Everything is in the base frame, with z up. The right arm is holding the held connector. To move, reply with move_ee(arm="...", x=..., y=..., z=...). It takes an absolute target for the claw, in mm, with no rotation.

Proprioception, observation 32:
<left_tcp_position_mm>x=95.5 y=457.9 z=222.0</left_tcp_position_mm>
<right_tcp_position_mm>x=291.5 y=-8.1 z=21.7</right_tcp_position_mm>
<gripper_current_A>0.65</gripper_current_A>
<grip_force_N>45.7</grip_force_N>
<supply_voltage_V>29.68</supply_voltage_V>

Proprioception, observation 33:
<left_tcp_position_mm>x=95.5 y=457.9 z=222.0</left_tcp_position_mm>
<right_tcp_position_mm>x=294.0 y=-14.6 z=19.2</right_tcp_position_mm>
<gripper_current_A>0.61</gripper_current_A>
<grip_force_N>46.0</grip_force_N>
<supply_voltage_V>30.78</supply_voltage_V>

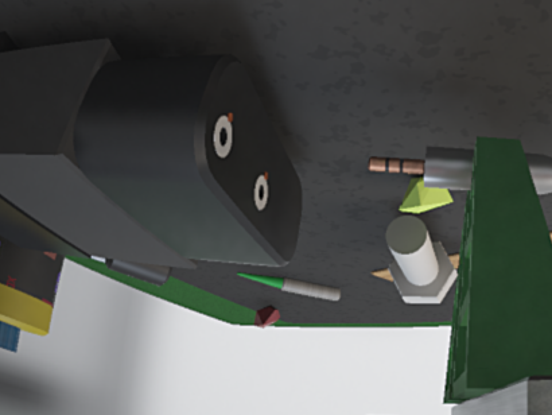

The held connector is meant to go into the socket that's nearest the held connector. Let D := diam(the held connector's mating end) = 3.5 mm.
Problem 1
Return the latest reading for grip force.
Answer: 46.0 N
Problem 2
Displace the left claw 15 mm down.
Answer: move_ee(arm="left", x=95.5, y=457.9, z=207.0)
